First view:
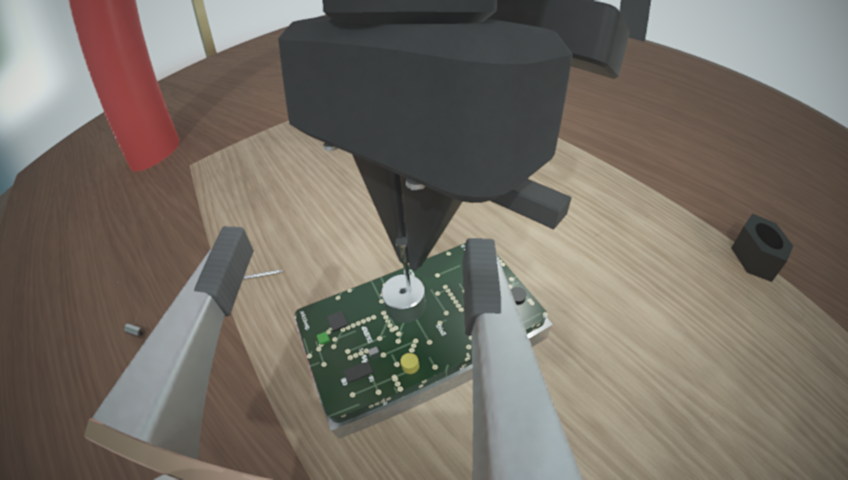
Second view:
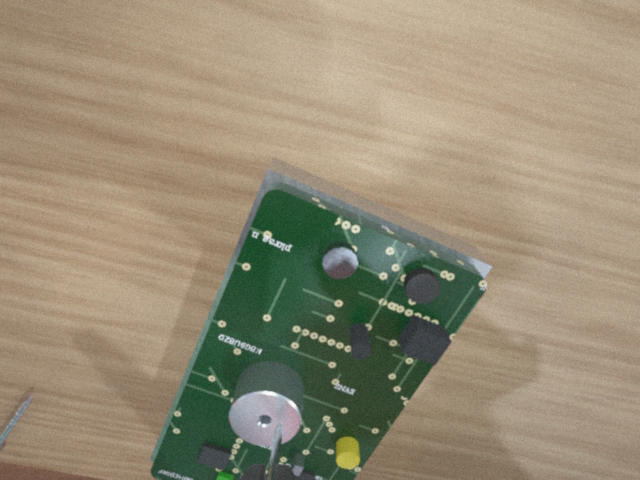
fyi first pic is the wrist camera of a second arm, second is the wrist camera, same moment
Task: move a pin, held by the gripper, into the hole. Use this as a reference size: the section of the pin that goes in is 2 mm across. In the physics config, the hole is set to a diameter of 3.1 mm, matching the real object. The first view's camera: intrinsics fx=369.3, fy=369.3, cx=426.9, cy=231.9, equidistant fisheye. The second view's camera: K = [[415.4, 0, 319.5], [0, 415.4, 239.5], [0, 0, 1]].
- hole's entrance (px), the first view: (402, 290)
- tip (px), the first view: (410, 294)
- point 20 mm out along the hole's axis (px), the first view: (396, 257)
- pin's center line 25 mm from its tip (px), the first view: (403, 250)
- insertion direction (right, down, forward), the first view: [0.06, 0.73, 0.68]
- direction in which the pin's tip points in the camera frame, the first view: [0.06, 0.74, 0.67]
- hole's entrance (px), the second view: (264, 421)
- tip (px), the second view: (280, 420)
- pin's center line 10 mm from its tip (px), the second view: (275, 456)
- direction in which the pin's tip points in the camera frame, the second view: [0.03, -0.39, 0.92]
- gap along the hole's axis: 0.2 mm
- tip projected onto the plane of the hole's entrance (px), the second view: (280, 419)
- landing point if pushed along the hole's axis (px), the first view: (410, 294)

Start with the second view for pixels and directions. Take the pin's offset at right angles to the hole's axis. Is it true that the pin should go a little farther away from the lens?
Yes

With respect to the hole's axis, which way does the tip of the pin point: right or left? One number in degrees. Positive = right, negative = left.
0.8

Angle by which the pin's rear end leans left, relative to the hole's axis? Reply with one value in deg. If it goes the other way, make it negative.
0.8
